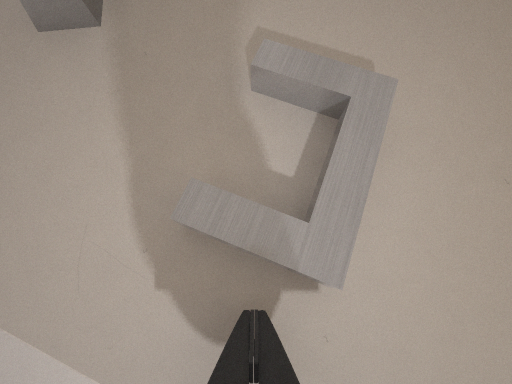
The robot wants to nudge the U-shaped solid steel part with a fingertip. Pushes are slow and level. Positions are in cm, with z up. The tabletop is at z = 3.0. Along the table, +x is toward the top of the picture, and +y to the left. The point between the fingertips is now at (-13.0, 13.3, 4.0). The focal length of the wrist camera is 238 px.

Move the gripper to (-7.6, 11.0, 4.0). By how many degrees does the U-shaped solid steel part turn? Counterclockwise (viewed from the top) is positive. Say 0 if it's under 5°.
0

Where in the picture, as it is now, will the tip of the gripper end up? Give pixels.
(289, 225)
